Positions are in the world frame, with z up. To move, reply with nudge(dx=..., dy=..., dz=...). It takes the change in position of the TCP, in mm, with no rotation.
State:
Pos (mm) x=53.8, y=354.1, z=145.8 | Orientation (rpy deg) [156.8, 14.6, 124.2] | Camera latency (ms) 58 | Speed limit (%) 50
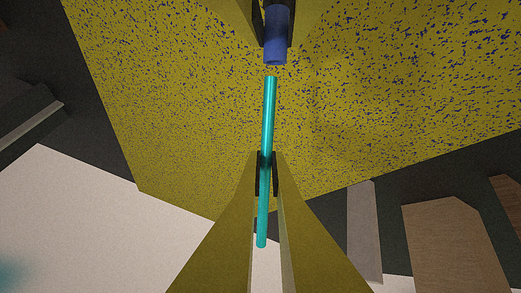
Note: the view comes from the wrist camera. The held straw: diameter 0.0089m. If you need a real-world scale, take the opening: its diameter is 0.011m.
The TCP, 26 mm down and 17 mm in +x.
nudge(dx=17.0, dy=0.0, dz=-26.0)
